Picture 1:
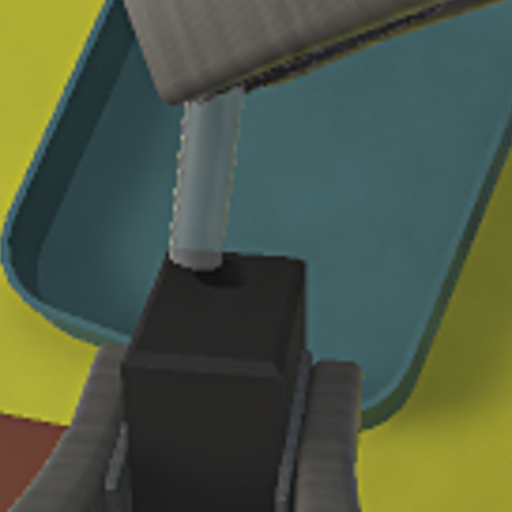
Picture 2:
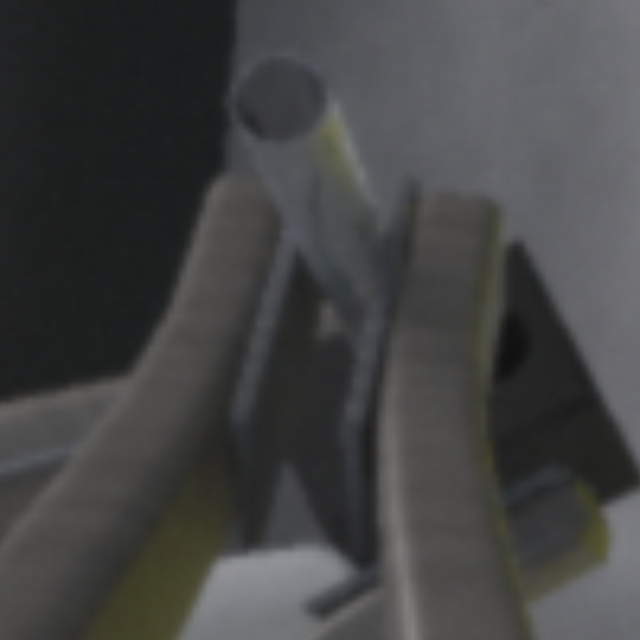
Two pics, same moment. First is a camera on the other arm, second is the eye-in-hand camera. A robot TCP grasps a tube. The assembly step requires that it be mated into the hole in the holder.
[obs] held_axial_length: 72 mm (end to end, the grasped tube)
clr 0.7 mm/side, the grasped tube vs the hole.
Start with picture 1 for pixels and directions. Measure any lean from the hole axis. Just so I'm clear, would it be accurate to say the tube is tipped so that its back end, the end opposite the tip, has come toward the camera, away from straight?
No
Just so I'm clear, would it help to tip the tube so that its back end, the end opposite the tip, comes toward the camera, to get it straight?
Yes
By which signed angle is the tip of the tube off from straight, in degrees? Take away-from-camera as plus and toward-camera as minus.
-4°
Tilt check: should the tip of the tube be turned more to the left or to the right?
right
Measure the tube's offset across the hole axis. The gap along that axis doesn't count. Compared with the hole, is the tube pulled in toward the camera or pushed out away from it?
Pulled in
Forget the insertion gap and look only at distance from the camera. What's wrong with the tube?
Too close to the camera.
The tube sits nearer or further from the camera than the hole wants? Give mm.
Nearer, 8 mm.
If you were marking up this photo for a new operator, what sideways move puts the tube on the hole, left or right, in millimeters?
Right, 4 mm
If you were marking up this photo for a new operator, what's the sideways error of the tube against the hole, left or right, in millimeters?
Left, 4 mm
